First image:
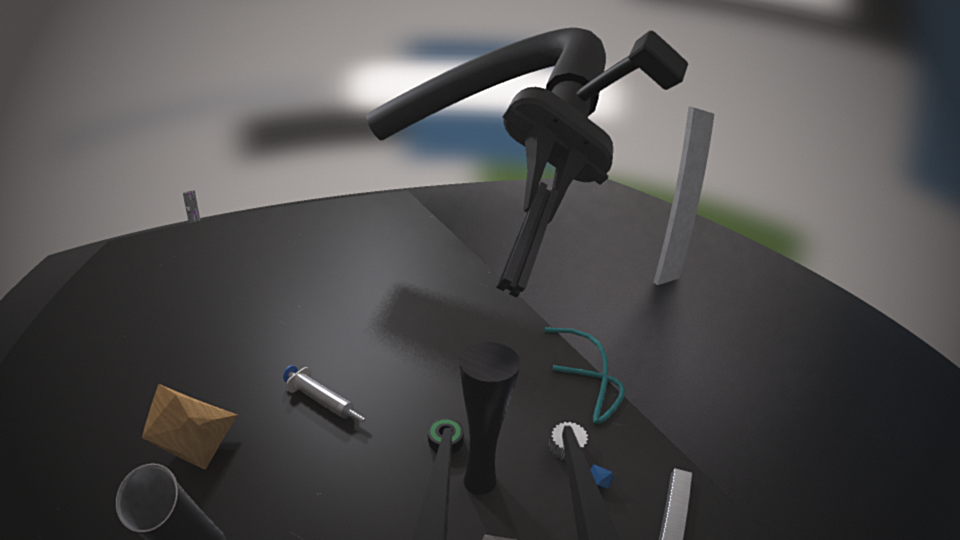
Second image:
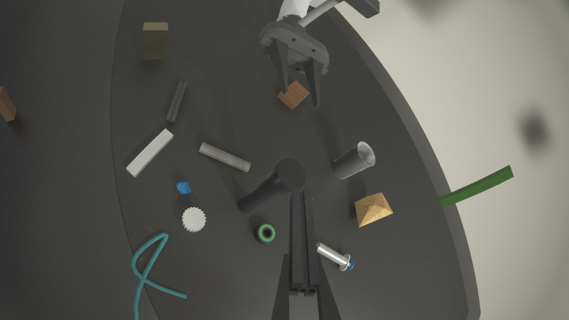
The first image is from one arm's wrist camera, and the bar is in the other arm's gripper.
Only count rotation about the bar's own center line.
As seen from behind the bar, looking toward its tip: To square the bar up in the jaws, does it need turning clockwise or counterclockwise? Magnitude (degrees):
counterclockwise, 9 deg
